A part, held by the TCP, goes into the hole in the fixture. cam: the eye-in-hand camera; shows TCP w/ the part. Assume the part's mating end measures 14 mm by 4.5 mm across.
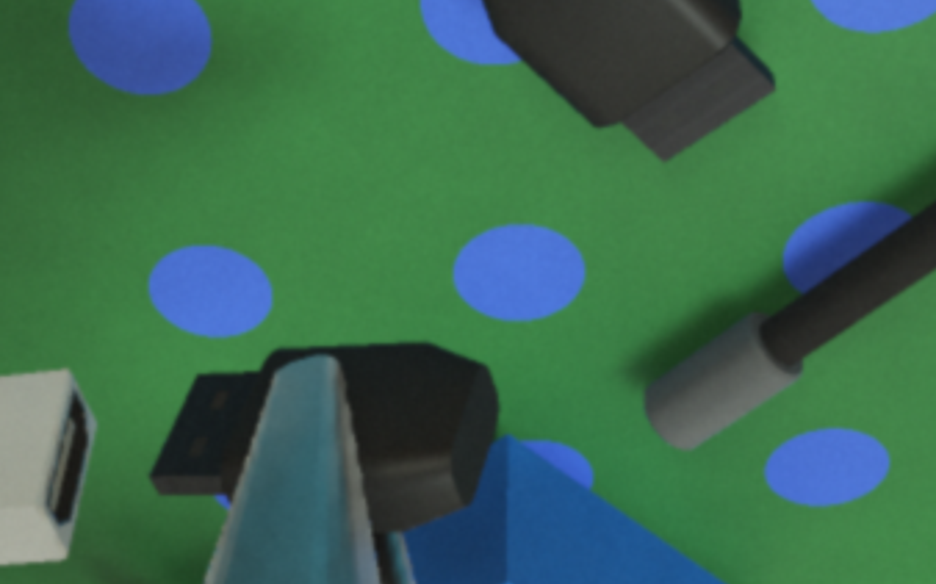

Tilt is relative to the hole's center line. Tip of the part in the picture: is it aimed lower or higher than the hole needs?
higher

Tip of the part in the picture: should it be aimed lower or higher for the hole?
lower

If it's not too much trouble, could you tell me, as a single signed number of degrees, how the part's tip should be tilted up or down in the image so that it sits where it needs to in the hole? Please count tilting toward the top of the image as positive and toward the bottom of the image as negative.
-4.0°

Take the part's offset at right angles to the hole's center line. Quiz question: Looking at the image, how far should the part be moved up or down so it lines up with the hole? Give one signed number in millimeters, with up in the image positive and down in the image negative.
-1 mm

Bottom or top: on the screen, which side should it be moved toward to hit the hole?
bottom

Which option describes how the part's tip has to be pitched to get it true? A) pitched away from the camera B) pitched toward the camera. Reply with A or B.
B

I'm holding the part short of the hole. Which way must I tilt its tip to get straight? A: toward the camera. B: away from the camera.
A

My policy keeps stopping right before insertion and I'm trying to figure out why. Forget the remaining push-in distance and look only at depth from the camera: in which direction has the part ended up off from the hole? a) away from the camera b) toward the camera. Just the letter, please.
a

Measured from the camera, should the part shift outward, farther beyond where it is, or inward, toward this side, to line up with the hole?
Inward

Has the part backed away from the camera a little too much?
Yes
